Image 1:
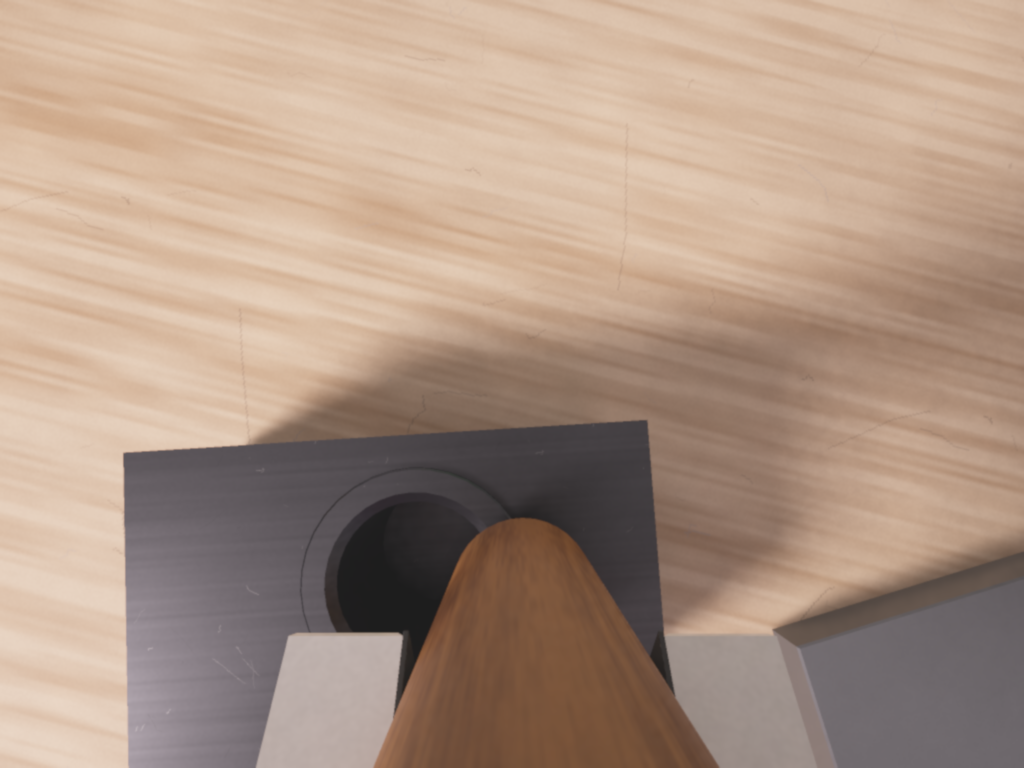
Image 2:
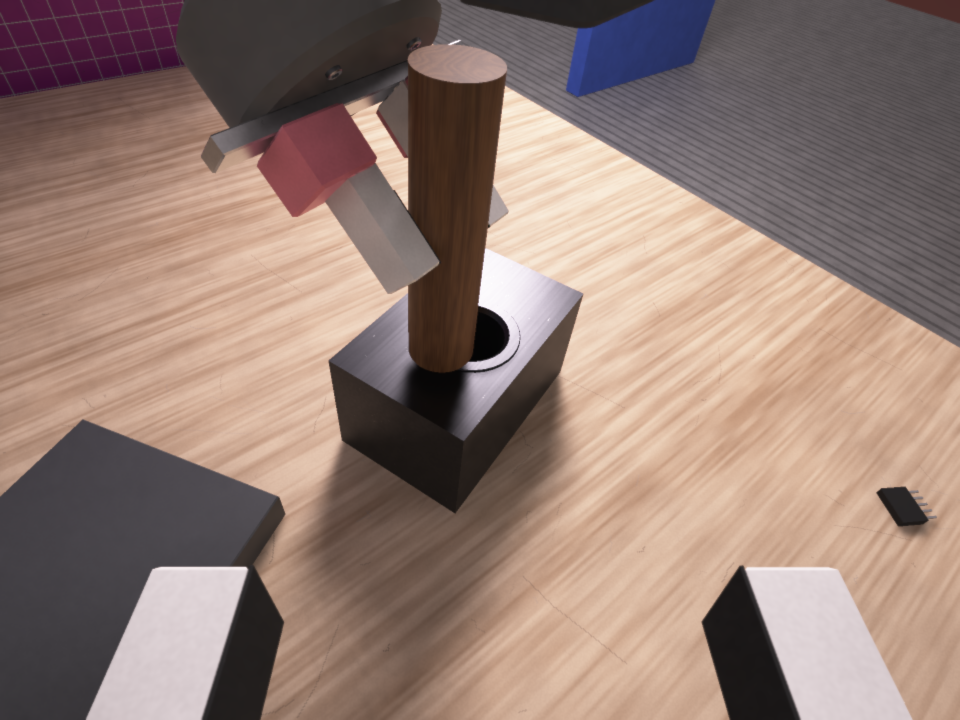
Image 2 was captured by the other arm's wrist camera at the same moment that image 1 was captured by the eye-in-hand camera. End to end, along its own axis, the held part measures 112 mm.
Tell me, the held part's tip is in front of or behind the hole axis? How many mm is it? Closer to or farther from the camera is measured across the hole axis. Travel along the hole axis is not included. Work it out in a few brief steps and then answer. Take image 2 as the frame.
Image 2: tip at (440,348), hole at (469,331)
Image 1: tip at (523,589), hole at (415,584)
Let g be the gap along the axis, d the offset away from image 2's camera, and s the offset to the right in image 2
s ≈ -11.8 mm
In image 2 it looks -8.1 mm out along the axis: 0.71 g + 0.71 d + 0.02 s = -8.1
In image 1 it looks -9.3 mm out along the axis: 0.24 g + 0.88 d - 0.4 s = -9.3
Solving: g = 6.7 mm, d = -17.8 mm
So: 17.8 mm in front

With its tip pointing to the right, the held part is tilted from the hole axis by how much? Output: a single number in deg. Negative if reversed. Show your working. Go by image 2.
Tip at (440,348)
50 mm back along its center line: (446,250)
If it were straight, that would be at (445,250)
The difference has a component of 0.7 px to the right
At about 2.85 px/mm, that's 0.7 / 2.85 = 0.2 mm
Its rear end leans asin(0.2 / 50) = 0° that way
So: 0

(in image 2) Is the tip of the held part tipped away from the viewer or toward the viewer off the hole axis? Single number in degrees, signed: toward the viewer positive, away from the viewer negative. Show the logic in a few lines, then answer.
Tip at (440,348)
50 mm back along its center line: (446,250)
If it were straight, that would be at (445,250)
The difference has a component of 0.8 px away from the viewer
At about 1.74 px/mm, that's 0.8 / 1.74 = 0.5 mm
Its rear end leans asin(0.5 / 50) = 1° that way, so its tip points toward the viewer
So: 1
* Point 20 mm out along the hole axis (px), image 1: (400,609)
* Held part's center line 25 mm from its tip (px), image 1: (526,626)
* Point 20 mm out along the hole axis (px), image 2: (473,298)
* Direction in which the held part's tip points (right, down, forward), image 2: [-0.09, 0.67, 0.73]
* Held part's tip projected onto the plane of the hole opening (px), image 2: (440,358)
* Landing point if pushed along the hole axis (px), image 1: (522,582)

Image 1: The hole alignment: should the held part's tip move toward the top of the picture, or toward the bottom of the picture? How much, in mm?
0.3 mm down

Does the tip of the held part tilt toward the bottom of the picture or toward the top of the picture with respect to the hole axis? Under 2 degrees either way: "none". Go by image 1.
none

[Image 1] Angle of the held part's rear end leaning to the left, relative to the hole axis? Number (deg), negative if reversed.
1

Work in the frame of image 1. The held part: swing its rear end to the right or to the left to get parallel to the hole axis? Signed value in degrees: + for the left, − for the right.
-1
